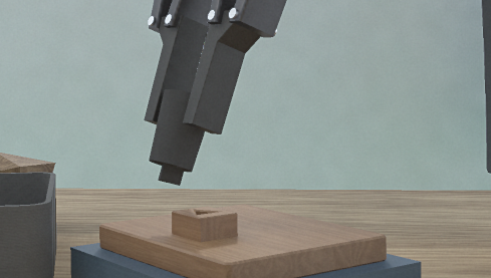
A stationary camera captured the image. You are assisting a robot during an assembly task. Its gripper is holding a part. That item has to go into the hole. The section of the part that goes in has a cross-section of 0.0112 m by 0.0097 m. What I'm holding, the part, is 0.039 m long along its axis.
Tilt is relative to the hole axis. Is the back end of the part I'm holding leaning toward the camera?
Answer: No.

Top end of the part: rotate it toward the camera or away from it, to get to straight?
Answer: Toward

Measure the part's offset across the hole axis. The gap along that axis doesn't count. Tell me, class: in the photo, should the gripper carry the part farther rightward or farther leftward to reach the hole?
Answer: It should carry it farther rightward.

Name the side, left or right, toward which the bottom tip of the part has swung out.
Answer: left

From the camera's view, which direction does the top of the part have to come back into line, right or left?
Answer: Left

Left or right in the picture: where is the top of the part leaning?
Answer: Right

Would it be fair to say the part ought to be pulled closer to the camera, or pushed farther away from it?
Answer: pulled

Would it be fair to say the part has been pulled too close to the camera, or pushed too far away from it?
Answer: pushed

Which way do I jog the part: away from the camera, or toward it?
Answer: toward
